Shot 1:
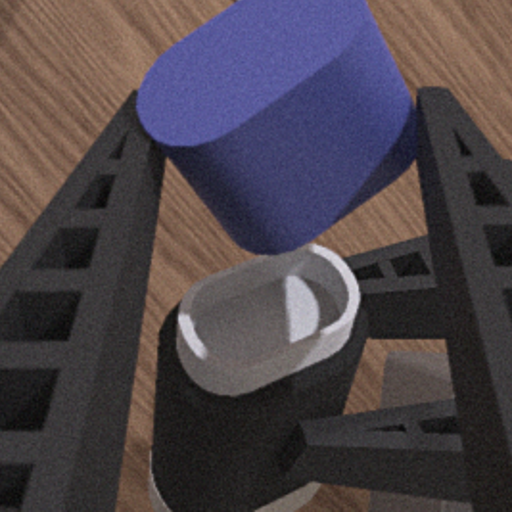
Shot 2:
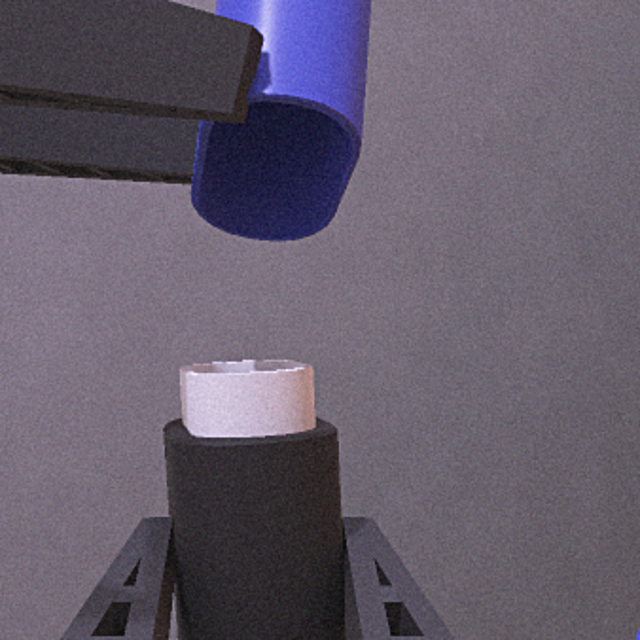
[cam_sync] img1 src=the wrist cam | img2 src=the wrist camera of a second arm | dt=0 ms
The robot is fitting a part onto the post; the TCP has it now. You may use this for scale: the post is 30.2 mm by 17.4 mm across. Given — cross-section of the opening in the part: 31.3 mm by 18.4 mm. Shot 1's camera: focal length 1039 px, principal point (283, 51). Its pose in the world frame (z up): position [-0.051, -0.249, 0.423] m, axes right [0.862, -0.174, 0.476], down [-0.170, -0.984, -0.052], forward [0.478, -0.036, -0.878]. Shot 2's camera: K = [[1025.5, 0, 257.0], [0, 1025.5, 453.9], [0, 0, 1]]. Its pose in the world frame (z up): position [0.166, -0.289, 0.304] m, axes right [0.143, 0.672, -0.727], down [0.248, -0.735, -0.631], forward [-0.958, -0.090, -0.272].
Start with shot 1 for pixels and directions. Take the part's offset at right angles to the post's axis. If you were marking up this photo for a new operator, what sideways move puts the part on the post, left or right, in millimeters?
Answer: Left, 3 mm
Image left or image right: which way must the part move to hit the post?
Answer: Image left
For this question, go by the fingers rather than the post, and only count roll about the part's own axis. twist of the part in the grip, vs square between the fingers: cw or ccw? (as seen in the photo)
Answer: ccw
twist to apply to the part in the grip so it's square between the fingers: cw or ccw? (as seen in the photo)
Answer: cw
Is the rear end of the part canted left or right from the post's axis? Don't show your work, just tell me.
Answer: Left
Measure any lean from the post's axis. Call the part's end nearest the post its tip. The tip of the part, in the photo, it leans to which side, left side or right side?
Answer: right
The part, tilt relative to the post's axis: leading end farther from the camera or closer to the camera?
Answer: Farther
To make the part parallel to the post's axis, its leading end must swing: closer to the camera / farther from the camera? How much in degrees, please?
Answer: 7 deg closer
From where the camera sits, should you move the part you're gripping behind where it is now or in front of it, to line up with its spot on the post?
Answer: In front
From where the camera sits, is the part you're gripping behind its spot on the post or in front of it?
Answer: Behind
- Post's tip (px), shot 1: (270, 303)
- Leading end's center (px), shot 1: (320, 168)
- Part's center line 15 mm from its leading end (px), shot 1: (282, 107)
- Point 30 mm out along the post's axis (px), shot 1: (293, 187)
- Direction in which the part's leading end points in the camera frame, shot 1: [0.37, 0.65, 0.67]
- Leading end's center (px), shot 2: (271, 177)
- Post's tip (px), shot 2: (242, 366)
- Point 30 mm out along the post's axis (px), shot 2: (230, 153)
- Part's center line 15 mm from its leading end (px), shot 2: (280, 85)
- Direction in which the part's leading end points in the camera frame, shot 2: [-0.09, 0.94, -0.32]
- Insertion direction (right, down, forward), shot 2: [0.05, 0.99, 0.15]
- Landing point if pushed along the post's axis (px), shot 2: (281, 367)
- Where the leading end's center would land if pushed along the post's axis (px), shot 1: (299, 265)
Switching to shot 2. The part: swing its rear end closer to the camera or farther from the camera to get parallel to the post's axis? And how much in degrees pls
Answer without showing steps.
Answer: 28 deg closer
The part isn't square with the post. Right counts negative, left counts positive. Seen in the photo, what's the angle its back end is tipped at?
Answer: -8°
